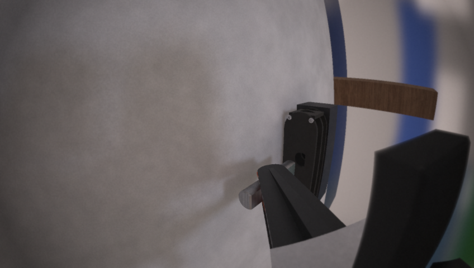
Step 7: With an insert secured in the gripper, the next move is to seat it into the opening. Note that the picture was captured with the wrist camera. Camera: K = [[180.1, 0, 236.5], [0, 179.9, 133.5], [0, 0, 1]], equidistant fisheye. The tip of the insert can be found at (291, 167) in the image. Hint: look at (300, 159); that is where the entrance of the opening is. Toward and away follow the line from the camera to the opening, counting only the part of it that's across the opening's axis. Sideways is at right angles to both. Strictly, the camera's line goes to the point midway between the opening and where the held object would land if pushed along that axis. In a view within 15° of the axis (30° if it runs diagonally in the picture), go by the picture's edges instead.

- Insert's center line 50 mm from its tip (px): (249, 198)
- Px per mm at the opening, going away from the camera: 1.0
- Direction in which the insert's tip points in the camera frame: [0.70, -0.23, 0.67]
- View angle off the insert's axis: 37°
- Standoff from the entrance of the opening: 17.2 mm
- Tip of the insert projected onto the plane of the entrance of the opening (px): (300, 159)
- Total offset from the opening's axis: 0.2 mm
